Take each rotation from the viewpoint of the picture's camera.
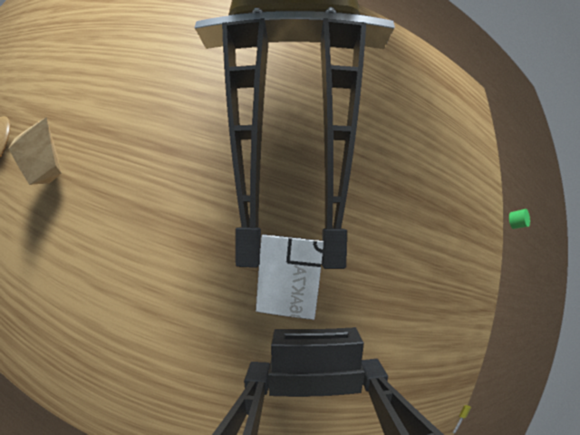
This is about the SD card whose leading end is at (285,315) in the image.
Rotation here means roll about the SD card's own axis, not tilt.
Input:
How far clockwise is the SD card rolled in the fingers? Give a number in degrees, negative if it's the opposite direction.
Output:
6
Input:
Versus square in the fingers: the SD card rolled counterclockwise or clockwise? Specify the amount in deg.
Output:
6 degrees clockwise
